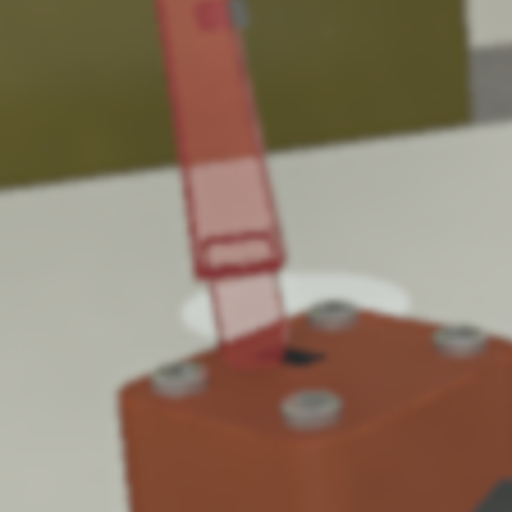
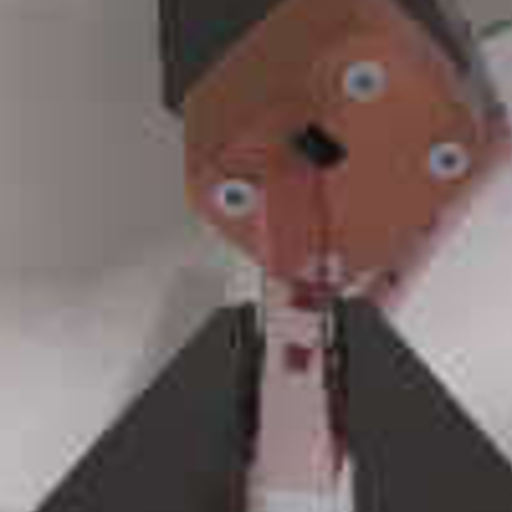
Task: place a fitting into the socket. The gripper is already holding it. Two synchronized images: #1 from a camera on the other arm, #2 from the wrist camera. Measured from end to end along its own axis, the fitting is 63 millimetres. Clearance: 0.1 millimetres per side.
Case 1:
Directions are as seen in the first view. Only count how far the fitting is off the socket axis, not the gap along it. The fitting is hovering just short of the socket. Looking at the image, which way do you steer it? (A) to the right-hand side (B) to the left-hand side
A

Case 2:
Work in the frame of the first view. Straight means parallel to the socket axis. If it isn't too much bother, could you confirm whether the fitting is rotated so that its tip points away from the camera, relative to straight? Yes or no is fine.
No

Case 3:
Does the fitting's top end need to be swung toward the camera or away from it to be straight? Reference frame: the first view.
The top end needs to be swung toward the camera.

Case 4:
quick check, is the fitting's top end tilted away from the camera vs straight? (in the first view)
yes

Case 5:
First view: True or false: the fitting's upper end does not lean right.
true

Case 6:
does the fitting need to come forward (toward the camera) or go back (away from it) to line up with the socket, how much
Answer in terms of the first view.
back, 2.8 mm

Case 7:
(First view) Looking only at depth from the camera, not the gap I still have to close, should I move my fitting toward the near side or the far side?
Toward the far side.

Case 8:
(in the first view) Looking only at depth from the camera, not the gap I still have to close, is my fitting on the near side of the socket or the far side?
It's on the near side.
